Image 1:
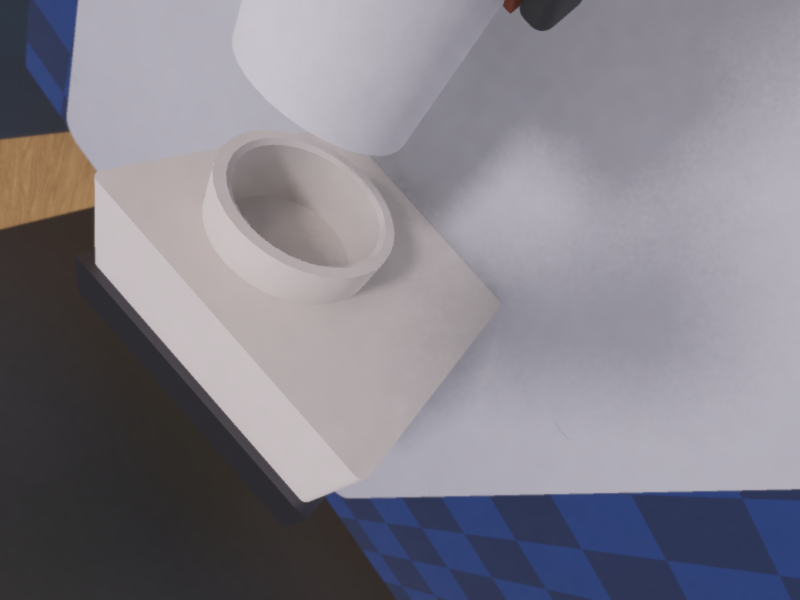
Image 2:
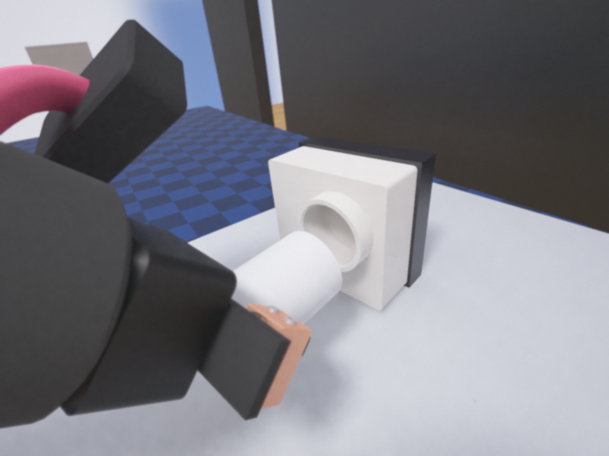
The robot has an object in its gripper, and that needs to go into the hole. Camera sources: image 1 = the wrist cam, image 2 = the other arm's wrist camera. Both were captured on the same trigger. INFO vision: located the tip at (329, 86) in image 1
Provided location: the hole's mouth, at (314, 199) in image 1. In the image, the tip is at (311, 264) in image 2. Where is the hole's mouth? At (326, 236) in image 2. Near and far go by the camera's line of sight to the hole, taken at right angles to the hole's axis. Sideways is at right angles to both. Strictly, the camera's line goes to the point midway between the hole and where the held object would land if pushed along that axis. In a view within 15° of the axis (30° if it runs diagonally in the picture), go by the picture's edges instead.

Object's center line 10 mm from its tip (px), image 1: (350, 42)
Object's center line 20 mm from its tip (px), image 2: (285, 285)
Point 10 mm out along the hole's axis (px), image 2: (315, 244)
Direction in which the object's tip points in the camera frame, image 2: [0.67, -0.44, 0.59]
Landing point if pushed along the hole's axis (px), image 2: (340, 243)
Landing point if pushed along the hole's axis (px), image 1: (290, 170)
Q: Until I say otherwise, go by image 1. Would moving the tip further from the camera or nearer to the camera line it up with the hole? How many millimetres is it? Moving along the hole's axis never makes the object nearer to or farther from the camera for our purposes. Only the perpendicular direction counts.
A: 5.5 mm nearer
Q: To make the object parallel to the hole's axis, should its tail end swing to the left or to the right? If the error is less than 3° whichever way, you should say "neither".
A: neither
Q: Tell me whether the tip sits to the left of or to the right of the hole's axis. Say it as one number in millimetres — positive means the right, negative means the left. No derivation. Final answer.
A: -8.4
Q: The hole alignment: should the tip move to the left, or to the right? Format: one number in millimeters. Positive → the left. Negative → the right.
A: -8.4
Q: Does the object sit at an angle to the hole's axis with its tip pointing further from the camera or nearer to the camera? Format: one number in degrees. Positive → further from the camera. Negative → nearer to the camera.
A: -1
